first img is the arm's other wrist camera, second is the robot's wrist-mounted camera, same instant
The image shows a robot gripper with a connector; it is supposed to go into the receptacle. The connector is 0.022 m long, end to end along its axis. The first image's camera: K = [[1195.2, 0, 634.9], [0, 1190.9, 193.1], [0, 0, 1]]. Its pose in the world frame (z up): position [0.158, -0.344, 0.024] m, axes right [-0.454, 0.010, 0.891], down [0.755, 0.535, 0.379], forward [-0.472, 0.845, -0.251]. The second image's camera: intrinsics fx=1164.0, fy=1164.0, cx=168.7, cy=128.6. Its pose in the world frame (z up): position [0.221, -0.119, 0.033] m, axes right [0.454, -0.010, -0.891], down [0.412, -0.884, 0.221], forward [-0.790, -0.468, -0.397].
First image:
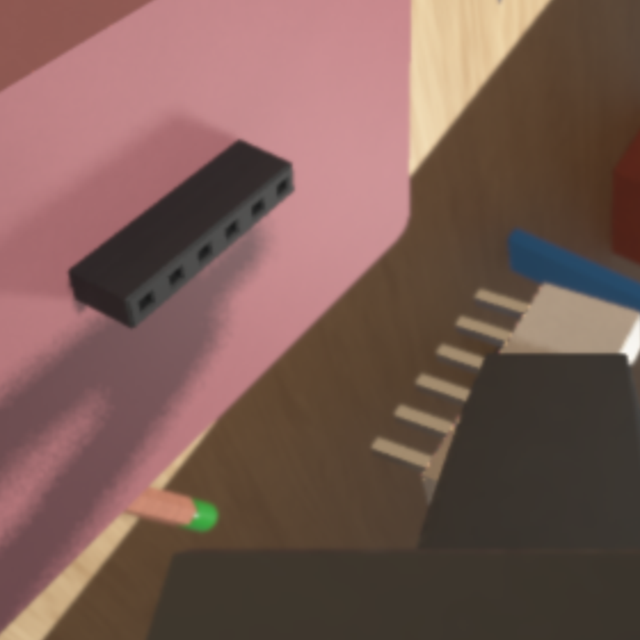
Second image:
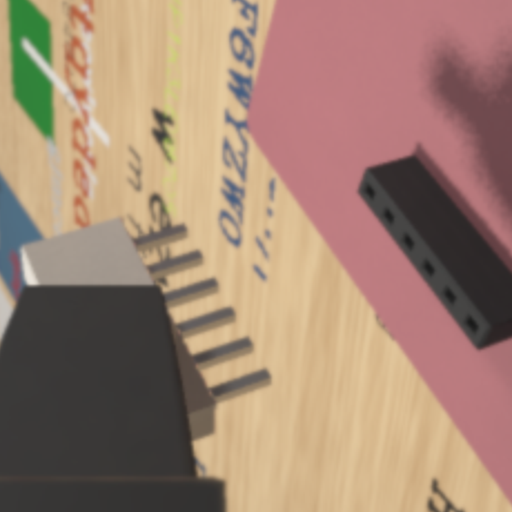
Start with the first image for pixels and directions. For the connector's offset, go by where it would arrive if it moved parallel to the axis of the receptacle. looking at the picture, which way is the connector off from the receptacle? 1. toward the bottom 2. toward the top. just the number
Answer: 1
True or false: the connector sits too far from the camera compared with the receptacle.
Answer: True
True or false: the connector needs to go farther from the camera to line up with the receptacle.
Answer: False
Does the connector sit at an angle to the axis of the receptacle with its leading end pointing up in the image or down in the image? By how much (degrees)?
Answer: 6.7° down
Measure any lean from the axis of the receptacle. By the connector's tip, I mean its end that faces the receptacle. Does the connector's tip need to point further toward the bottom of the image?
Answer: No
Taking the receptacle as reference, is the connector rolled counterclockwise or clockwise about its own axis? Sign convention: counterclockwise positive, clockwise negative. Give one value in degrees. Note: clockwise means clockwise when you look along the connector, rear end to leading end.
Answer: 4.4
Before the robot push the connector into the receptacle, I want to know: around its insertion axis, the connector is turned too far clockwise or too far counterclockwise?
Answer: Too far counterclockwise
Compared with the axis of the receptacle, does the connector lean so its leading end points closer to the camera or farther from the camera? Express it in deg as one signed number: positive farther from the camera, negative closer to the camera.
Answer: 3.2
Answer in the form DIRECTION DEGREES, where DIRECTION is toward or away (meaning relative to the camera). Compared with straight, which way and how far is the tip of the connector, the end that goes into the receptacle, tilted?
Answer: away 3.2
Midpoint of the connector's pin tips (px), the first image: (429, 367)
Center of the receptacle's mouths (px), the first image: (218, 241)
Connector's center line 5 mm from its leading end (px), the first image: (465, 379)
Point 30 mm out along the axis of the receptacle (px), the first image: (417, 337)
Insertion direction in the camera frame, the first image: [-0.89, -0.38, 0.25]
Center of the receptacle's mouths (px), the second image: (417, 255)
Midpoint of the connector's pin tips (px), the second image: (225, 298)
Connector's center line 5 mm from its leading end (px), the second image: (189, 310)
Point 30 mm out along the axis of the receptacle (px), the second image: (232, 316)
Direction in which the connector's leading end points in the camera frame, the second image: [0.93, -0.26, 0.28]
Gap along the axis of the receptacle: 31.9 mm
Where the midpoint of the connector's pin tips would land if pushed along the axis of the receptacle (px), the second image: (426, 234)
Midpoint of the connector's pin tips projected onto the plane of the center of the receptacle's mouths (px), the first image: (222, 266)
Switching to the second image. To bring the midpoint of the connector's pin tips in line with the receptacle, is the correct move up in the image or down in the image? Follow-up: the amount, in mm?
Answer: 2.4 mm down
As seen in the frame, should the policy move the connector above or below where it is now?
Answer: Below
